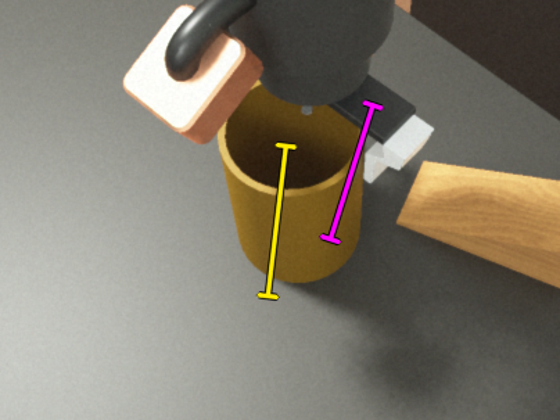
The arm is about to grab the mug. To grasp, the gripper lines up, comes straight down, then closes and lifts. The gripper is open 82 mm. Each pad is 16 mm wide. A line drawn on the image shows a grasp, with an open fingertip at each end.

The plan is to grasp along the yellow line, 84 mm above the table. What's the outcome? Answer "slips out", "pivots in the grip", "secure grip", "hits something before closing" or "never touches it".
secure grip
